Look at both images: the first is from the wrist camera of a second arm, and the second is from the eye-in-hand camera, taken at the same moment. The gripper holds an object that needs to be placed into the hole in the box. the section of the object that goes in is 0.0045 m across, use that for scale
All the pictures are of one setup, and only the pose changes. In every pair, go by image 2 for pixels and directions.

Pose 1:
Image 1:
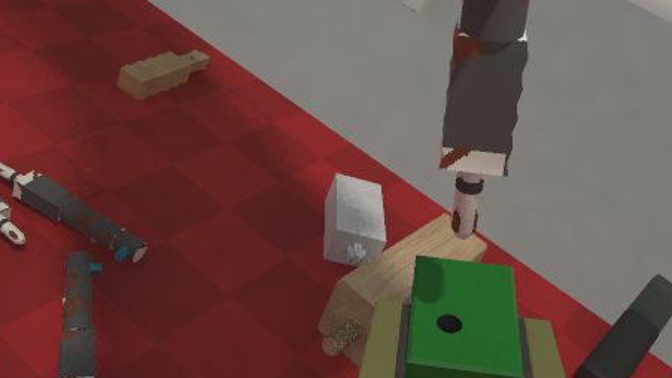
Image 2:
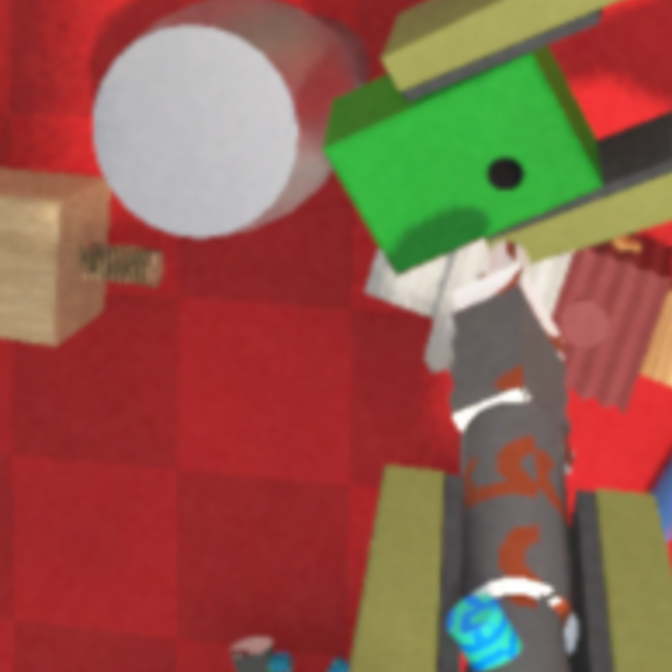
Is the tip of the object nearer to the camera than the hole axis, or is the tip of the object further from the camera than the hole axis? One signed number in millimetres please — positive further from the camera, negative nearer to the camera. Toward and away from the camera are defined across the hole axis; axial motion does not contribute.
0.0
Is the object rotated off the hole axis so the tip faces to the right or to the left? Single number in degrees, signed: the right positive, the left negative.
0
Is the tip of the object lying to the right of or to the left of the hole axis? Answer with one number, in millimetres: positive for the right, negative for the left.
0.0
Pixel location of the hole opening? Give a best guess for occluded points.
(505, 174)
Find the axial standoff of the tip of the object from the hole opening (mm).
20.4 mm

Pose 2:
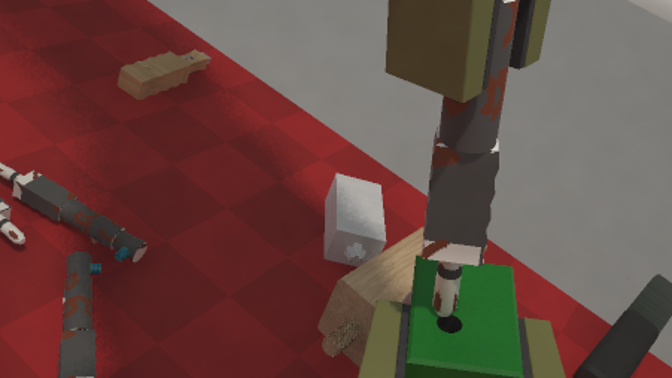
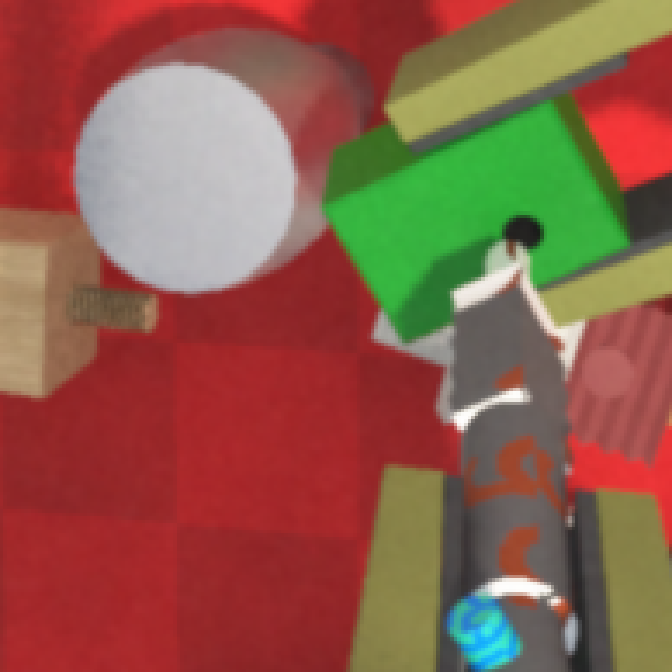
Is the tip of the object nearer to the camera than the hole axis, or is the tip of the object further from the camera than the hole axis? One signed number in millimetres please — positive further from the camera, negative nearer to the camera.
2.2
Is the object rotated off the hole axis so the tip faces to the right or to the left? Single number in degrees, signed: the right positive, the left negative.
0
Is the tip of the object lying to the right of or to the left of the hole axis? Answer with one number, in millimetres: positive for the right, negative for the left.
-1.9
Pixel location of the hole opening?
(523, 233)
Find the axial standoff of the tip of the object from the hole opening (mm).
0.1 mm

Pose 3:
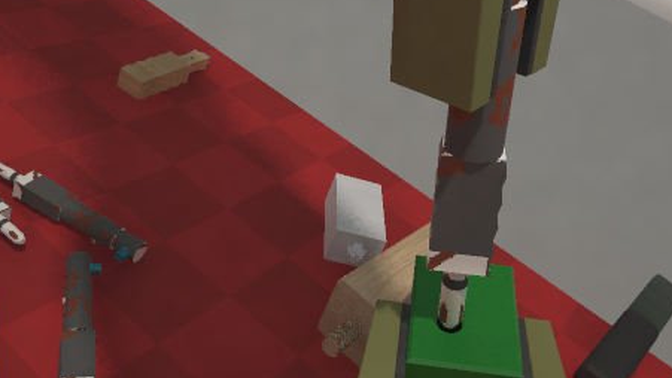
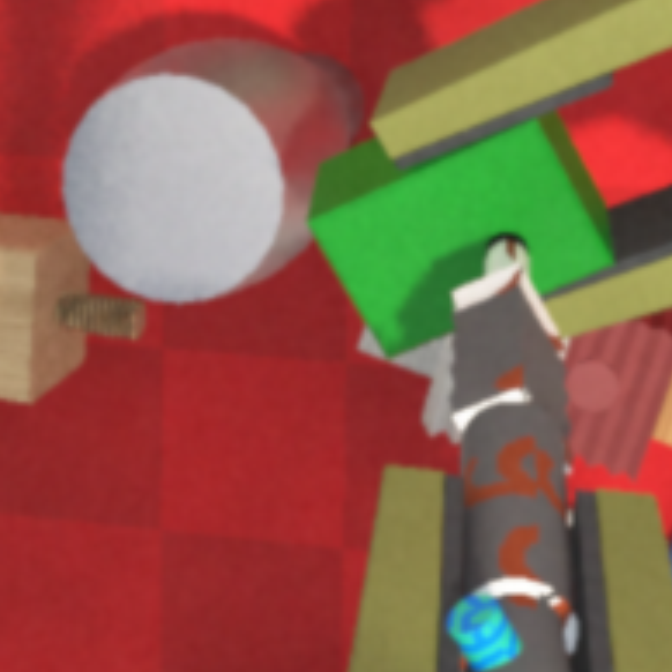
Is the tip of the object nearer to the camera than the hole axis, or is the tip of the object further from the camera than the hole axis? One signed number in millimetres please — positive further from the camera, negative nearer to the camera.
0.0
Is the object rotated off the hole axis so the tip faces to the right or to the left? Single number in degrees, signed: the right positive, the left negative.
0
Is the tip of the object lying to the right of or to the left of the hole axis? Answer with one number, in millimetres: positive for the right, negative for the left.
0.0
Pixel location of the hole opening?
(507, 250)
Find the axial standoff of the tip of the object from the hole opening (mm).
0.2 mm

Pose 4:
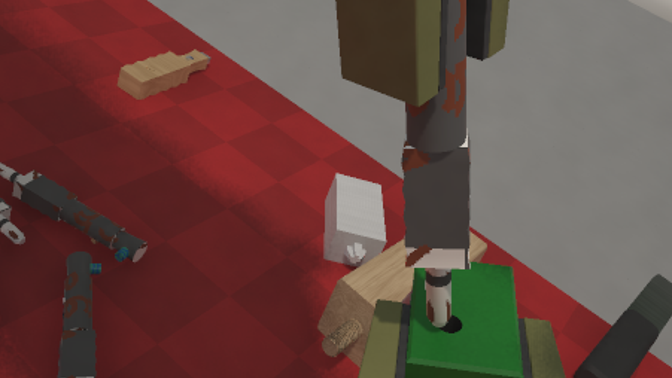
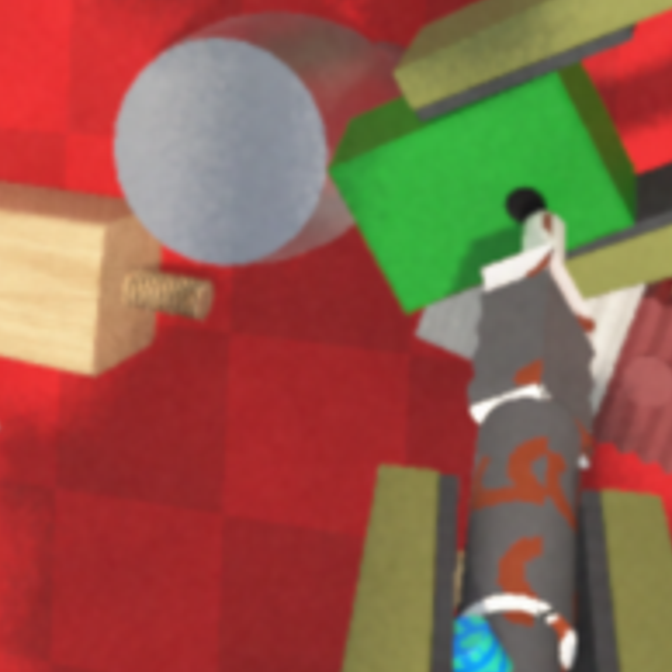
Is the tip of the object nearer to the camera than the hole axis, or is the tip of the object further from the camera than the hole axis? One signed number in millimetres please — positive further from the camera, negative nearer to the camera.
0.8
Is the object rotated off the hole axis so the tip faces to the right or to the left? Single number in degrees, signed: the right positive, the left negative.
-2
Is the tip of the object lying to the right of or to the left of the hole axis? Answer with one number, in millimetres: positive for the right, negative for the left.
2.5
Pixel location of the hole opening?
(525, 205)
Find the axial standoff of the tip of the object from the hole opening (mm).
1.5 mm

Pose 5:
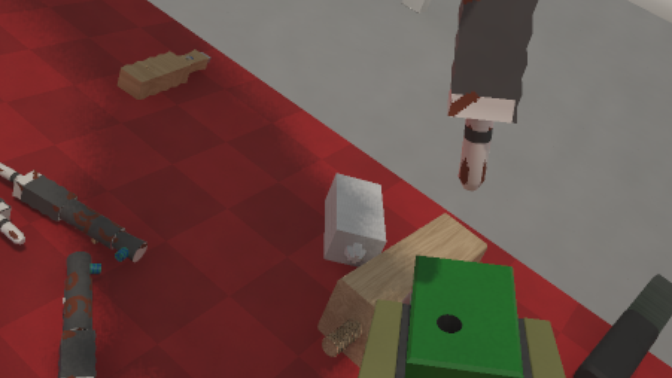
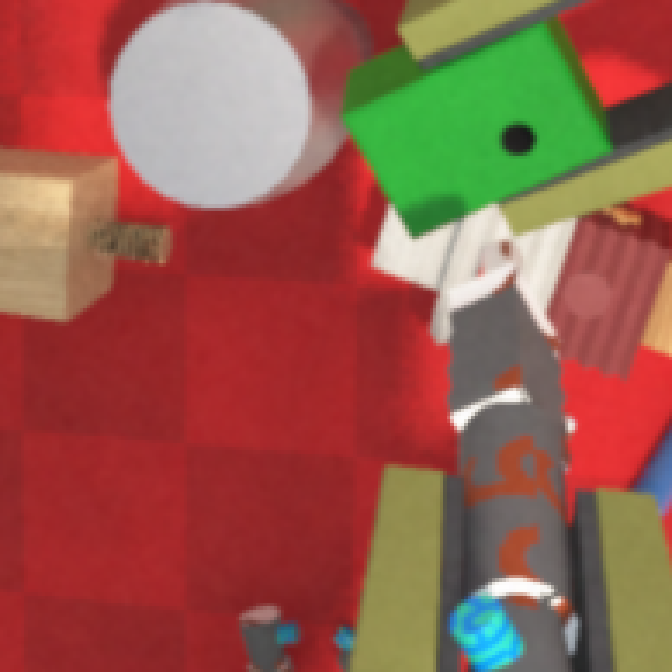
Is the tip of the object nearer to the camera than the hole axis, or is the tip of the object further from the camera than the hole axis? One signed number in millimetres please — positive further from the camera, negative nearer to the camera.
0.7
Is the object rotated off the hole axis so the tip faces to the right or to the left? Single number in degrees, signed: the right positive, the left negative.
0
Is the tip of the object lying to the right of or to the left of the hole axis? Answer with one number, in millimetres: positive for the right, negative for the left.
-2.7
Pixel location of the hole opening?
(518, 139)
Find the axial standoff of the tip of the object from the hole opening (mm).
28.6 mm

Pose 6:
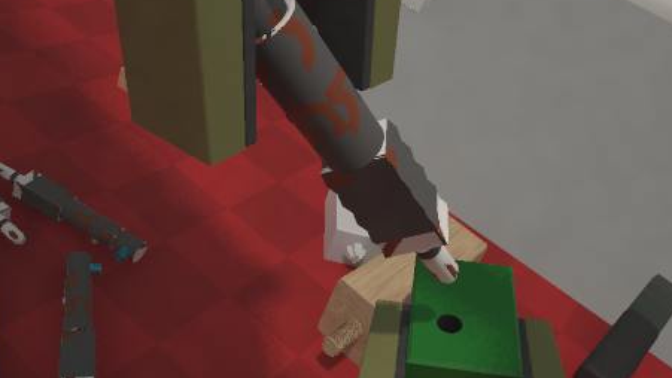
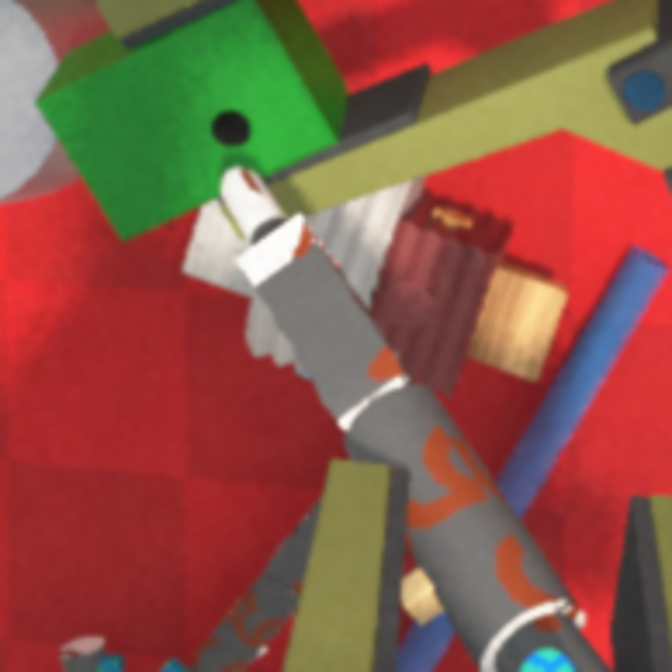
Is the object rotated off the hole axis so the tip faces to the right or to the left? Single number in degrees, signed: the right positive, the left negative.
-33
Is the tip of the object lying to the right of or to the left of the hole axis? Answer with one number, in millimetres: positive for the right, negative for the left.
2.1
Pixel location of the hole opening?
(231, 128)
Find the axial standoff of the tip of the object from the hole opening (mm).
12.5 mm
